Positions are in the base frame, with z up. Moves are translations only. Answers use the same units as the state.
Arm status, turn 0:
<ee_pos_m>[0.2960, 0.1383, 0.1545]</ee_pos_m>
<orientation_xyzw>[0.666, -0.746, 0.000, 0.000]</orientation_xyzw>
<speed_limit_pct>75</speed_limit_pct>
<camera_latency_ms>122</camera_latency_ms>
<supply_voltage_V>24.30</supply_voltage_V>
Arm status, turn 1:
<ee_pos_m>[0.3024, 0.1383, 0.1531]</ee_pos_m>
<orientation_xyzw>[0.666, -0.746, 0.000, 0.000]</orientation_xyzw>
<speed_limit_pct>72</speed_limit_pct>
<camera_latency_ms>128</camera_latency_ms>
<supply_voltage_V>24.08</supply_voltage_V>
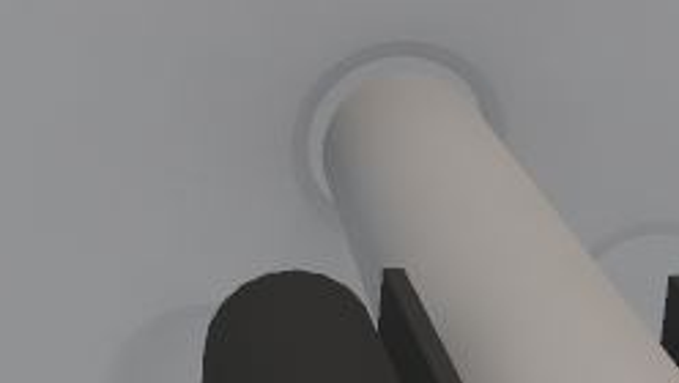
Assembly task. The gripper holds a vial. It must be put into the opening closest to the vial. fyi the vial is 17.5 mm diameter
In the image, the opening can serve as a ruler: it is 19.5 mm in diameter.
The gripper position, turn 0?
[0.2960, 0.1383, 0.1545]
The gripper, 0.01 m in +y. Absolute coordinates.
[0.3024, 0.1483, 0.1531]
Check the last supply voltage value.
24.08 V
